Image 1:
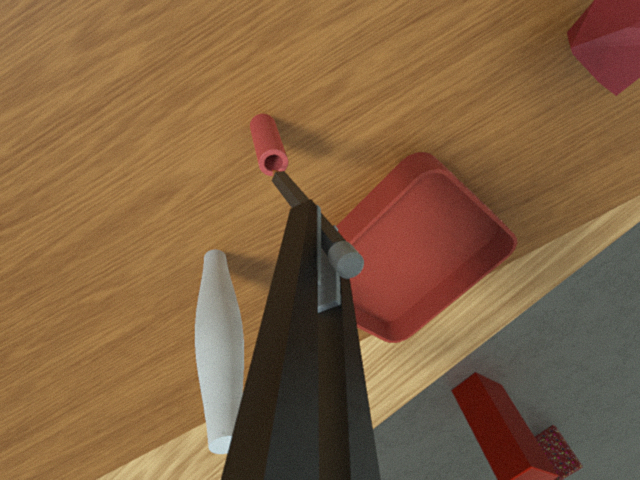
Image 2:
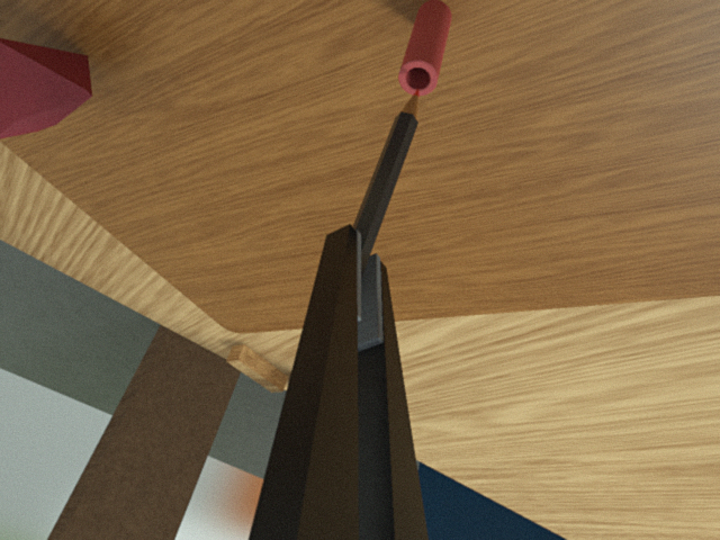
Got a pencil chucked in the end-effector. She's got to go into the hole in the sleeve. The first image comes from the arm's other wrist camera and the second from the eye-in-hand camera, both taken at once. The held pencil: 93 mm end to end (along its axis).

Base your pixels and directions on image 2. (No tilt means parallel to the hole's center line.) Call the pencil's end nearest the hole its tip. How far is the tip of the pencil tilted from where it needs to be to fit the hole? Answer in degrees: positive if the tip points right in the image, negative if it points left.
+5°
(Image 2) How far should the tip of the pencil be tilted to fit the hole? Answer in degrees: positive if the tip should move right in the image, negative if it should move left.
-5°
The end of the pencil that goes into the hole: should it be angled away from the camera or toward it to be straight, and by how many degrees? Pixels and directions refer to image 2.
Away from the camera, 12°
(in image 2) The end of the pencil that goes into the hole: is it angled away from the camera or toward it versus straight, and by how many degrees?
Toward the camera, 12°
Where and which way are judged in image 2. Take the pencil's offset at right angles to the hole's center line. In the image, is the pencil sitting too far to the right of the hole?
Yes
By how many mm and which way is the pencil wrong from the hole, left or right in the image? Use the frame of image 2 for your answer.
1.1 mm right
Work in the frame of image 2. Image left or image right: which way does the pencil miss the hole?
Image right
